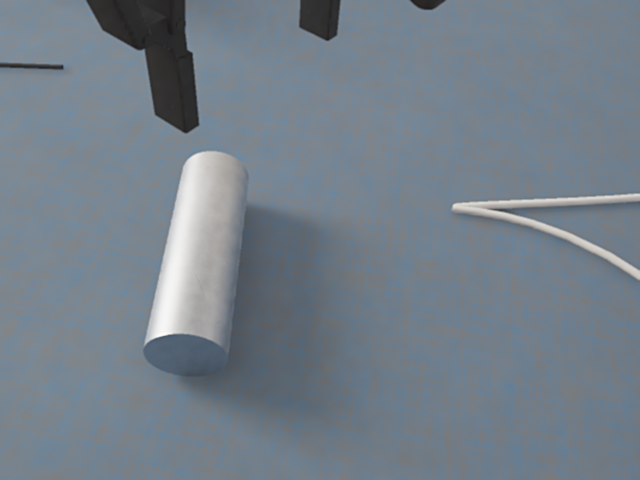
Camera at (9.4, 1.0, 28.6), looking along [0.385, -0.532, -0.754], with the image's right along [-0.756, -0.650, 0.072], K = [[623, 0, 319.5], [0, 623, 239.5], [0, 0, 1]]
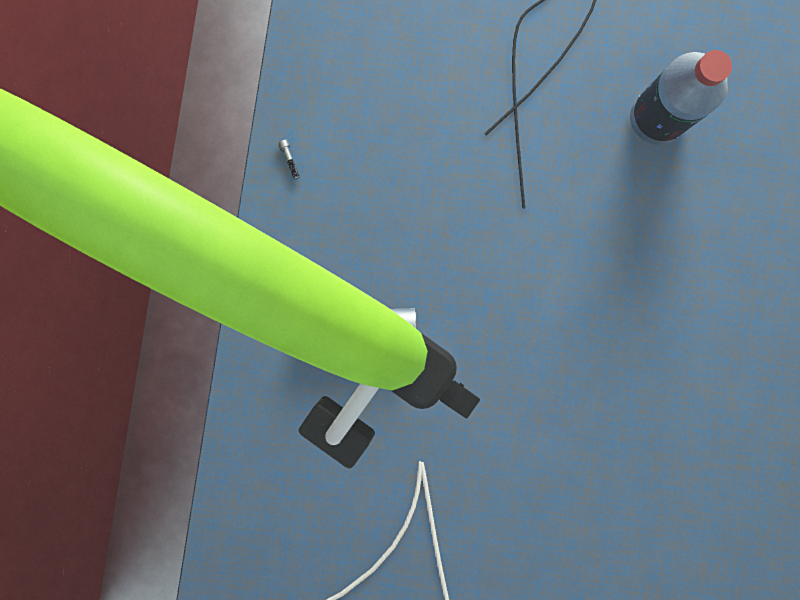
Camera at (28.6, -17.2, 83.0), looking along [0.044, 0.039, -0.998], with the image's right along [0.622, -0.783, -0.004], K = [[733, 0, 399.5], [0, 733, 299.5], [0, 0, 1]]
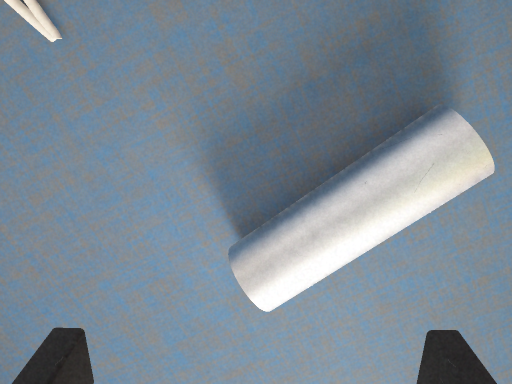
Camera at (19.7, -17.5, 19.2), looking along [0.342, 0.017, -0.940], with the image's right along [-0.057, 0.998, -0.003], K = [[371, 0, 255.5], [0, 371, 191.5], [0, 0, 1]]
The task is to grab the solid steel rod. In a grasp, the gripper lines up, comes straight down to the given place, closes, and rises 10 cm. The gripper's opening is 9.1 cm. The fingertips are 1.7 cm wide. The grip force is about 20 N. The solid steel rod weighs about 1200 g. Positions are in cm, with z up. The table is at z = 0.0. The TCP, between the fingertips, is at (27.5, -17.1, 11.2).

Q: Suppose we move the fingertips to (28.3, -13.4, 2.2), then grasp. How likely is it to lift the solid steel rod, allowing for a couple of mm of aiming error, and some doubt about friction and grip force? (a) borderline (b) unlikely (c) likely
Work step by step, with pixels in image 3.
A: Open fingertips: (237, 239) and (414, 240)
Their height above the table: 2.2 cm
Way in: a finger hits the solid steel rod at (235, 265).
Answer: b
